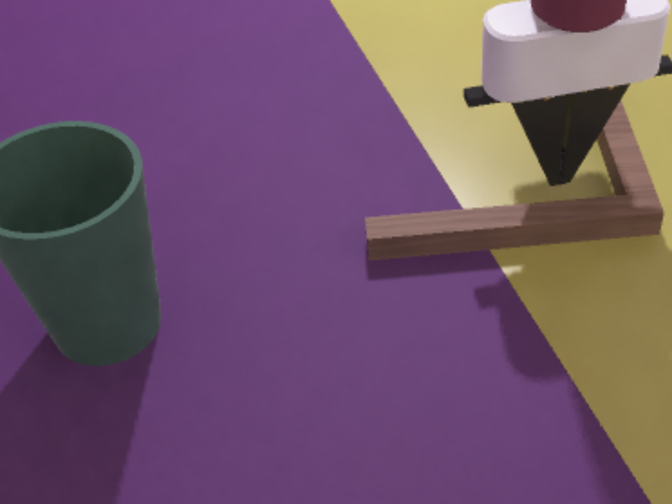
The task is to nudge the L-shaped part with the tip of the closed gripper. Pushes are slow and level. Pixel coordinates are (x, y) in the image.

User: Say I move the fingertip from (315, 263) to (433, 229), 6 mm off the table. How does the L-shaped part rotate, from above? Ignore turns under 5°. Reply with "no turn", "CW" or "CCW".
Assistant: no turn
